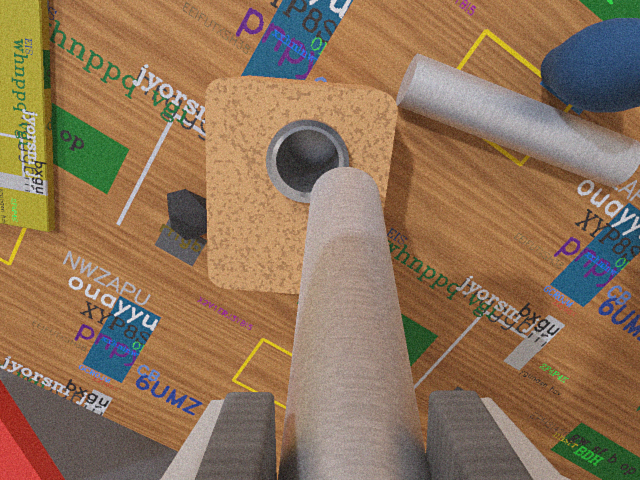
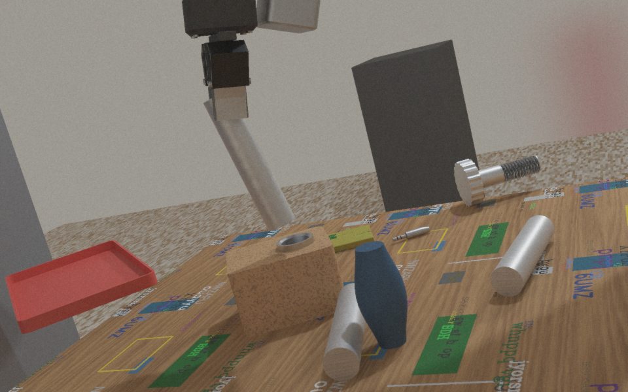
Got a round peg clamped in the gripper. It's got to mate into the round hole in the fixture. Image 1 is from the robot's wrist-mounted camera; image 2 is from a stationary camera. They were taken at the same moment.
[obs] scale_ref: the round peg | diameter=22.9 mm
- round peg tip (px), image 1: (345, 198)
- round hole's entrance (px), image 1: (307, 162)
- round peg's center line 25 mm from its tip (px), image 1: (346, 239)
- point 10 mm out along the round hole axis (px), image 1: (306, 168)
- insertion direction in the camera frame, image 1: [0.01, -0.37, 0.93]
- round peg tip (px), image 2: (281, 223)
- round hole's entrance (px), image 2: (294, 239)
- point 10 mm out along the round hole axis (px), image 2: (291, 227)
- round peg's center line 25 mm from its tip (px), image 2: (267, 195)
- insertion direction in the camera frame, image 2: [0.25, 0.95, 0.21]
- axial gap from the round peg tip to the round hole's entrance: 18.5 mm
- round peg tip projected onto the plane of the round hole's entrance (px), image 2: (287, 245)
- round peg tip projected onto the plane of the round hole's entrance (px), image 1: (343, 185)

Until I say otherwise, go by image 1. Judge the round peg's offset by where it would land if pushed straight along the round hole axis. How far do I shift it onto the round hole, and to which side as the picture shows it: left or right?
13.2 mm to the left

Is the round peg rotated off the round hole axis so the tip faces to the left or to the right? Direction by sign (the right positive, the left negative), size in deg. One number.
1

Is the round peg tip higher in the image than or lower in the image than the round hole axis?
lower

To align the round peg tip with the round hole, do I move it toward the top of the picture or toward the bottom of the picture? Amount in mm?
8.3 mm up

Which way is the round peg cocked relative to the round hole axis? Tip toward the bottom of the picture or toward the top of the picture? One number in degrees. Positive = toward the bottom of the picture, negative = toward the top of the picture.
-11

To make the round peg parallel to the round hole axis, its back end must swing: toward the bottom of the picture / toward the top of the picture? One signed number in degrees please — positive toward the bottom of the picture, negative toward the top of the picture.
-11

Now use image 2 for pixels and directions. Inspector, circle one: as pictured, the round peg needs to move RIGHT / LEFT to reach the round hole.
Right
